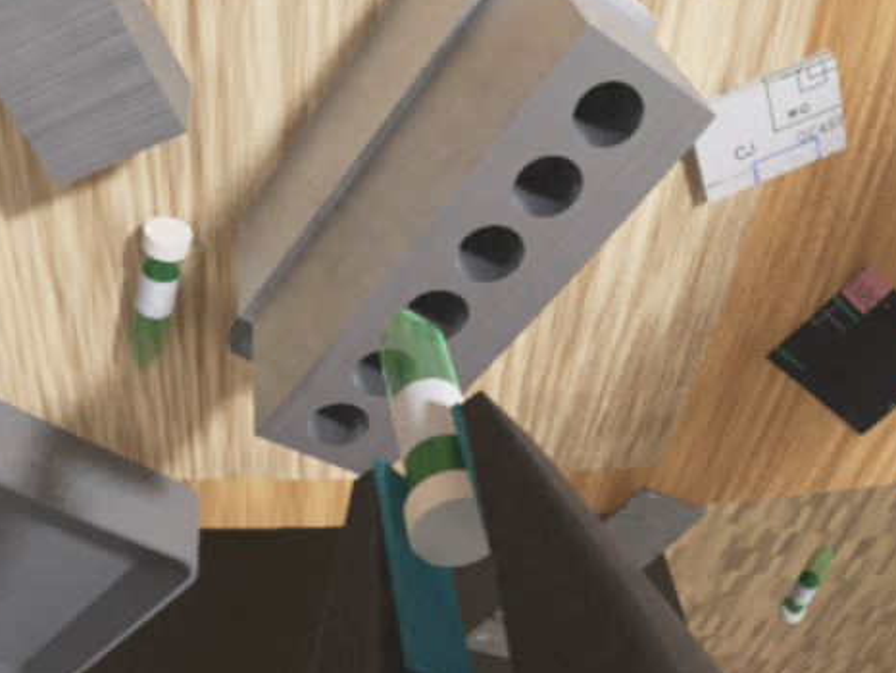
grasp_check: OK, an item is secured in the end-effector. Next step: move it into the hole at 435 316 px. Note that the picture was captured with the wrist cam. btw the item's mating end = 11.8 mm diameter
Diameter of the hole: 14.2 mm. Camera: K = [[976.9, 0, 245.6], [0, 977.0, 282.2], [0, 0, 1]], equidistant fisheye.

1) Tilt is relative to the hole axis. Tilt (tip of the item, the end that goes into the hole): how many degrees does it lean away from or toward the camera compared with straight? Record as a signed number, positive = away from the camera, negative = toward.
6.9°

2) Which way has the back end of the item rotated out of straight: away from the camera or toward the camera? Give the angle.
Toward the camera, 6.9°

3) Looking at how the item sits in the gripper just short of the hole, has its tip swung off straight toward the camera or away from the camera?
Its tip has swung 6.9° away from the camera.

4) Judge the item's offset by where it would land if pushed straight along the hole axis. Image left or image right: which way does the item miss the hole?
Image left

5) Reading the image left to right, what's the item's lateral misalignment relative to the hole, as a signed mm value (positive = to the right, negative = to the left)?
-6.3 mm

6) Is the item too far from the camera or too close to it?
Too close to the camera, by 14.7 mm.

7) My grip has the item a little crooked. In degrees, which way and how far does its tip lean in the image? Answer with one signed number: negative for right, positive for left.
2.4°
